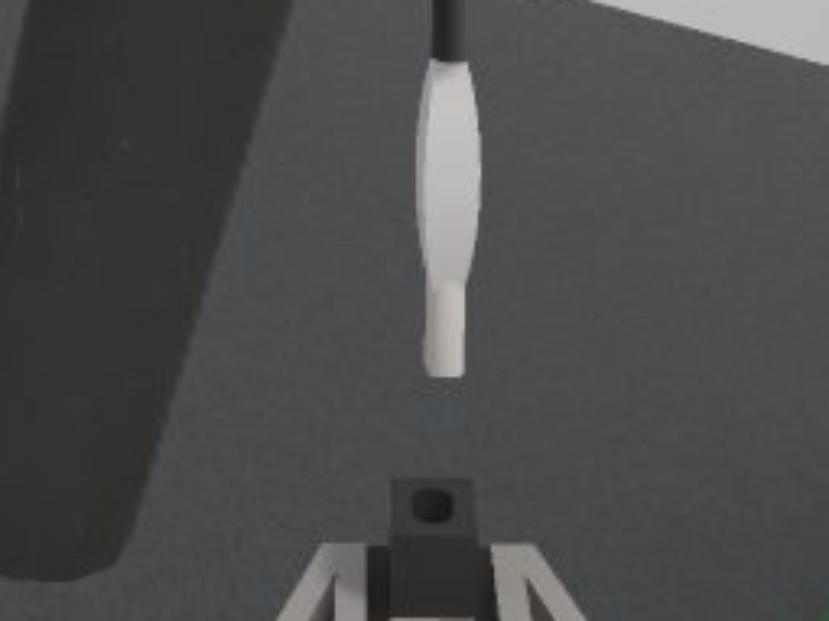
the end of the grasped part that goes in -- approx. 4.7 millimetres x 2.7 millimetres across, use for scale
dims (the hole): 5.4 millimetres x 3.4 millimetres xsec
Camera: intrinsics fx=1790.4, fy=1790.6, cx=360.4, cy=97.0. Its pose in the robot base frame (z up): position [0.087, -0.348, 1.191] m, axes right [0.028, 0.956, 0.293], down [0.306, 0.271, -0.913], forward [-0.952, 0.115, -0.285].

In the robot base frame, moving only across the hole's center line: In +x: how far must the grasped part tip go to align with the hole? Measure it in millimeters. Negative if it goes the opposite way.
-4
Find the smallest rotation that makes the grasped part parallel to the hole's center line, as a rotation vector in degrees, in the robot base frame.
[0, 10, 3]
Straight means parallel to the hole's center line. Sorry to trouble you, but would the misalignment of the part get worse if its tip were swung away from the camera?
No
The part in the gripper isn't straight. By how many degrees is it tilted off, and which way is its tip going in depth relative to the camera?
11°, tip toward the camera
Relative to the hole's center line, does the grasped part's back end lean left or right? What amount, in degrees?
0°
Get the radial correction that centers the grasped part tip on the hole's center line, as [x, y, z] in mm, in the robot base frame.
[-3.7, -0.3, -0.1]
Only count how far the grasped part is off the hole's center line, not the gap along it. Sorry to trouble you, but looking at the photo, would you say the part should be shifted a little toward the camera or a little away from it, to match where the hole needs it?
away
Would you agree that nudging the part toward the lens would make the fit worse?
Yes
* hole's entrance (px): (432, 505)
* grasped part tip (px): (443, 369)
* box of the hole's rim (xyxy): [411, 488, 453, 523]
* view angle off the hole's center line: 59°
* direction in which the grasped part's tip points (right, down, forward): [-0.01, 0.99, 0.12]
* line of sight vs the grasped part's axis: 75°
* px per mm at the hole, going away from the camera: 6.6
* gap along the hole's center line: 14 mm
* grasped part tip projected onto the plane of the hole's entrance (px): (439, 530)
